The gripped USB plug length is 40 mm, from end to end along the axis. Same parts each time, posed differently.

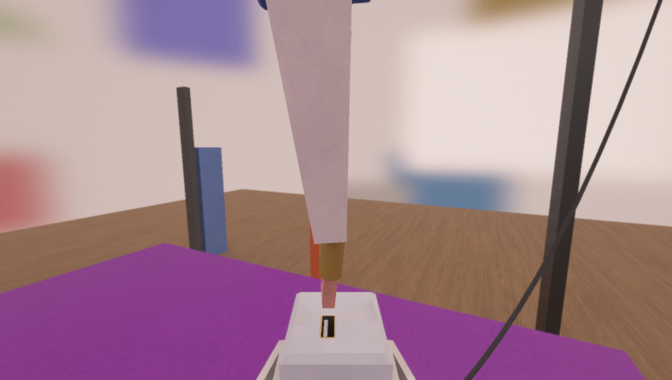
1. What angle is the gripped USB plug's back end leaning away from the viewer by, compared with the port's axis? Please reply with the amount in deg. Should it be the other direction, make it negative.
-6
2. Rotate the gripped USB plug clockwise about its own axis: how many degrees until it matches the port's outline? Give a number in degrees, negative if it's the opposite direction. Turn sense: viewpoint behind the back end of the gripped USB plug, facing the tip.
+5
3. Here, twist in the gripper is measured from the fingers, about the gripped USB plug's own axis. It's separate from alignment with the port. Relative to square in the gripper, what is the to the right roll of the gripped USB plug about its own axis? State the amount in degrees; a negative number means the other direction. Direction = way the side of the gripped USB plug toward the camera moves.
+6
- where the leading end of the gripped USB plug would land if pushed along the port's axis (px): (327,326)

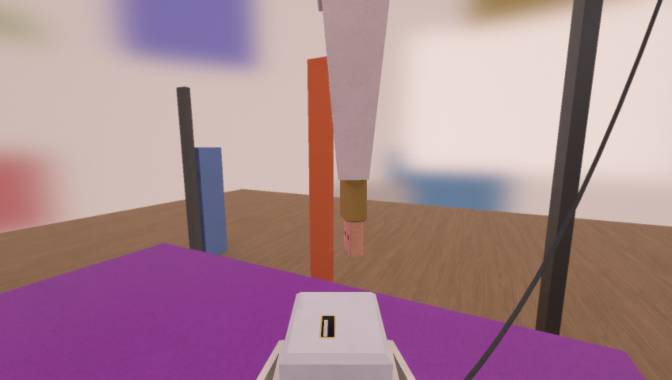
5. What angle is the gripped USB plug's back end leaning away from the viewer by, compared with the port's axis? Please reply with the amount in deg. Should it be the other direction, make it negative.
+5
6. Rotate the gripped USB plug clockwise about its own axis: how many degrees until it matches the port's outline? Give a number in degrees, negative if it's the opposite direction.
+9
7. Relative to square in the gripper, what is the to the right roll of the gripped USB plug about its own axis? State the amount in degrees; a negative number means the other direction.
+9
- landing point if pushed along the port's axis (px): (352,325)

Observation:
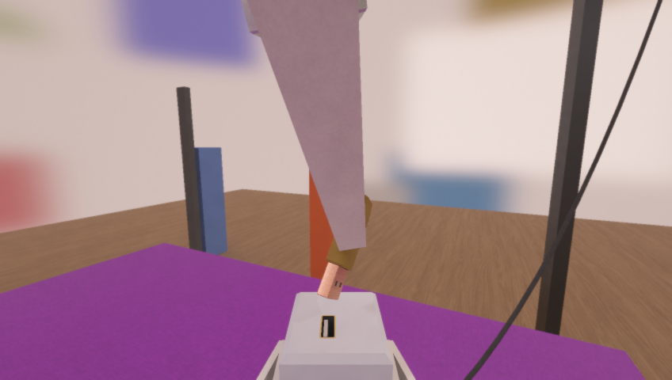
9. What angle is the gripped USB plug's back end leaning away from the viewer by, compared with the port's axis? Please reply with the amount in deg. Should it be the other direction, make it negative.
+27
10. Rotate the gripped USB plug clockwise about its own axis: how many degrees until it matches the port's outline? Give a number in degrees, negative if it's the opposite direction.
-25
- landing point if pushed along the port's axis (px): (327,326)

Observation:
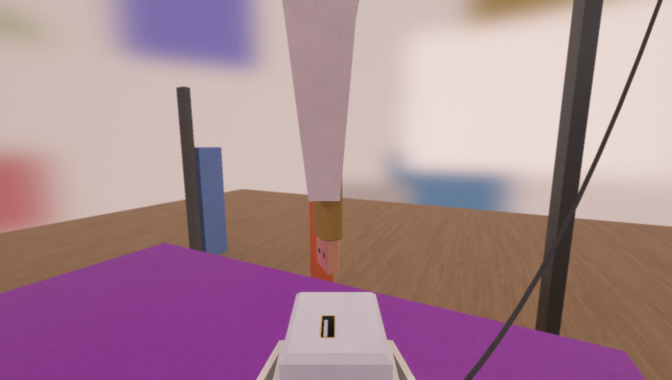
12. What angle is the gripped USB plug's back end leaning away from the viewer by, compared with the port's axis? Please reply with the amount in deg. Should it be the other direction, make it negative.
+2
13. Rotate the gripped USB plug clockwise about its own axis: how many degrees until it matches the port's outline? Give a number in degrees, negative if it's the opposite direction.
+21
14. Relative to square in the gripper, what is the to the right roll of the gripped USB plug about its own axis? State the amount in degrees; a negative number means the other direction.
+21
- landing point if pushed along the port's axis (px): (327,326)

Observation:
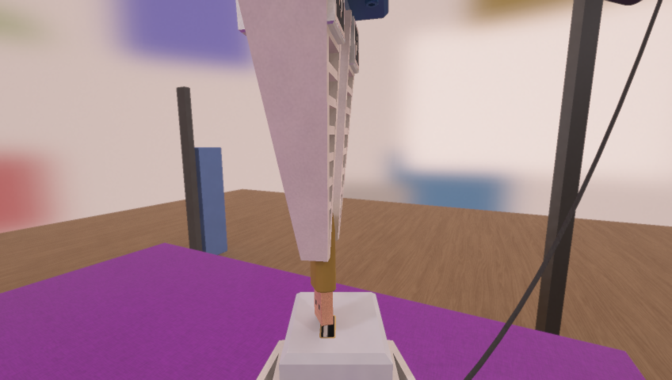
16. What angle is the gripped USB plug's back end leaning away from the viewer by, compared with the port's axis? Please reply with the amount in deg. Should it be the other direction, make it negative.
+13
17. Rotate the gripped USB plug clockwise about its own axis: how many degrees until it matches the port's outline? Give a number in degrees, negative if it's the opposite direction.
+17
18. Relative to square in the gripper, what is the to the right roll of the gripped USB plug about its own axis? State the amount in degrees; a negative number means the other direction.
+27
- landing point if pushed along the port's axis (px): (323,324)

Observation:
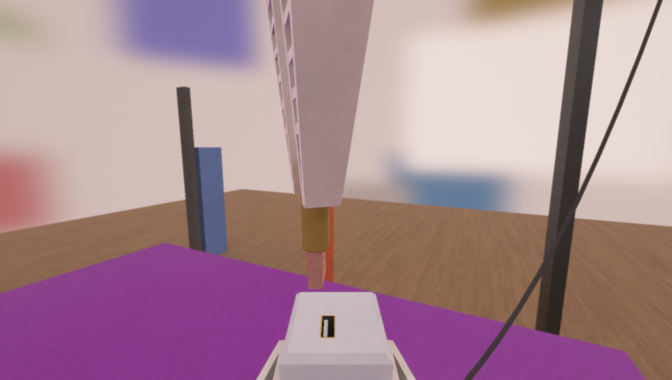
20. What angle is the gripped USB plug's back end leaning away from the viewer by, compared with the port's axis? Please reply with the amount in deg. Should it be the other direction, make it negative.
0
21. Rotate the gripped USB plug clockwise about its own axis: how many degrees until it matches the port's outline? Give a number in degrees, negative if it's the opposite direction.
-2
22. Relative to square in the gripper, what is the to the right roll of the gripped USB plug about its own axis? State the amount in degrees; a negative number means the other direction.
-18
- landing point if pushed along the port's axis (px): (318,351)
